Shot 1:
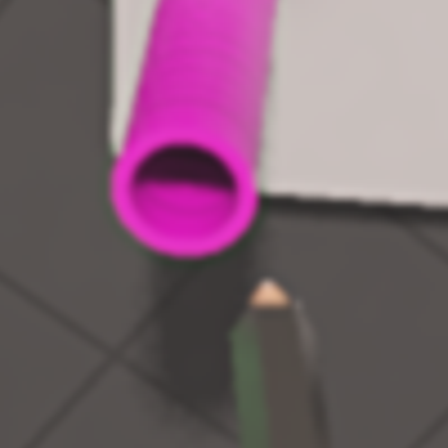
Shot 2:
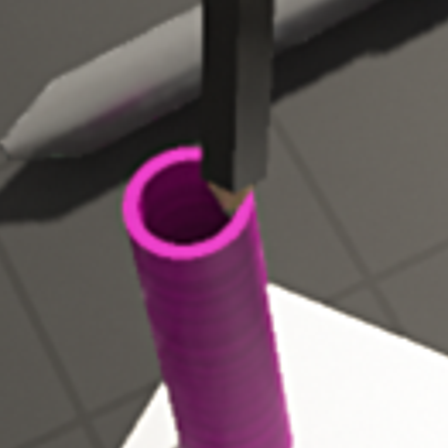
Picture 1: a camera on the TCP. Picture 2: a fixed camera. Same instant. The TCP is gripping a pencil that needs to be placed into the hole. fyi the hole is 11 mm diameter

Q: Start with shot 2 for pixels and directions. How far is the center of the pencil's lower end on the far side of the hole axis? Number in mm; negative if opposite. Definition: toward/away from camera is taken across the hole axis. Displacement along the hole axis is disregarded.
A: -8.9

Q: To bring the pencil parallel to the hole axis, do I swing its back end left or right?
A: left

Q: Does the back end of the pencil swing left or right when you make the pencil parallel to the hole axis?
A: left

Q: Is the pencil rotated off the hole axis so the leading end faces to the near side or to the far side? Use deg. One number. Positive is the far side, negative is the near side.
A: +2

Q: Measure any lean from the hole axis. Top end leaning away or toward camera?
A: toward
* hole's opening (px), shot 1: (184, 191)
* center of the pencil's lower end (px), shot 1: (267, 285)
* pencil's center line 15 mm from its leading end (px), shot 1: (276, 362)
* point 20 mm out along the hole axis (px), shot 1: (166, 293)
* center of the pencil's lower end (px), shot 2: (231, 213)
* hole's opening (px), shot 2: (188, 202)
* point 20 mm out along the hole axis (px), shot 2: (166, 96)
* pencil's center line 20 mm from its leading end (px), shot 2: (234, 103)
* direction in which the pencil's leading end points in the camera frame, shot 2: [-0.09, 0.65, 0.75]
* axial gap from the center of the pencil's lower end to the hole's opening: 9.8 mm
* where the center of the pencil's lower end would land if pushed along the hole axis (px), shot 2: (240, 263)
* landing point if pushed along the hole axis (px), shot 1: (272, 236)

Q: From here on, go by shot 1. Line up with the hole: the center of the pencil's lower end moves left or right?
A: left

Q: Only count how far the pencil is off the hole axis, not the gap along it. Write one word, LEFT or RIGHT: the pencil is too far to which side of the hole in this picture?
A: RIGHT

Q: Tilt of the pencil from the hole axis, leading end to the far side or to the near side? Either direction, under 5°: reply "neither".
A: neither

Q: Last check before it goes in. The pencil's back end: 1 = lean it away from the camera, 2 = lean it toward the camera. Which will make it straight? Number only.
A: 1
